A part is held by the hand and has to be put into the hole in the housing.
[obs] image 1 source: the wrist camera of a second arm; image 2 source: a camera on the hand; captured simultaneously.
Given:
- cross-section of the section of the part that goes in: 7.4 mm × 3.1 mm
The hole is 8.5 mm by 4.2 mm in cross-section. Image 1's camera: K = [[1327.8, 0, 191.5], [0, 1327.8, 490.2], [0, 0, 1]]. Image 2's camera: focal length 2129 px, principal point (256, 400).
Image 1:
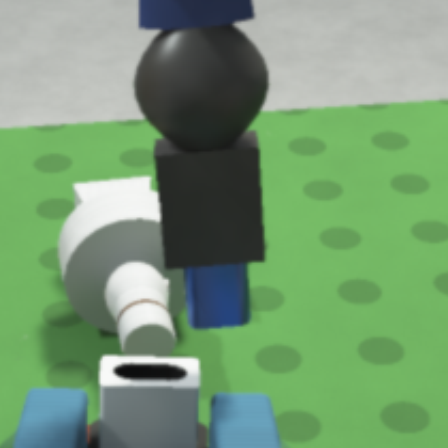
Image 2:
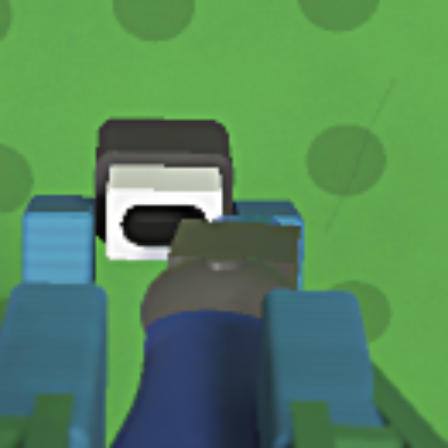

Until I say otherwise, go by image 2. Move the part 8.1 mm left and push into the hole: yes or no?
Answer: No. Tilt the part's back end 7° right, pivoting on its tip. Then make that move, and push it straight in.
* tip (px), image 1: (219, 322)
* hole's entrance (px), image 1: (150, 371)
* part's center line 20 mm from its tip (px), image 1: (206, 153)
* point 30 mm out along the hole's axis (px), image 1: (156, 117)
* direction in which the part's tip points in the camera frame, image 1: [0.08, 0.85, 0.52]
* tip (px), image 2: (246, 230)
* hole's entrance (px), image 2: (164, 225)
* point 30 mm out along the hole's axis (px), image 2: (167, 323)
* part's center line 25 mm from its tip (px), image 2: (225, 306)
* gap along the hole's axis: 5.9 mm
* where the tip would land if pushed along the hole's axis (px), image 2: (243, 213)
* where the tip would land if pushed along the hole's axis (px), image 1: (217, 367)

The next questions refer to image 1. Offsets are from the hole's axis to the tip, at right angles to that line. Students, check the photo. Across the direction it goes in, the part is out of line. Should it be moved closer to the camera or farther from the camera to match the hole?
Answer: Closer

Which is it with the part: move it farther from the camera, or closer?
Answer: Move it closer to the camera, 1.7 mm.

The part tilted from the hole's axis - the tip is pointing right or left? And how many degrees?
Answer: 7° right

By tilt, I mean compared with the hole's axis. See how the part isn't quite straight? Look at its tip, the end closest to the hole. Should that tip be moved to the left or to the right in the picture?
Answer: Left
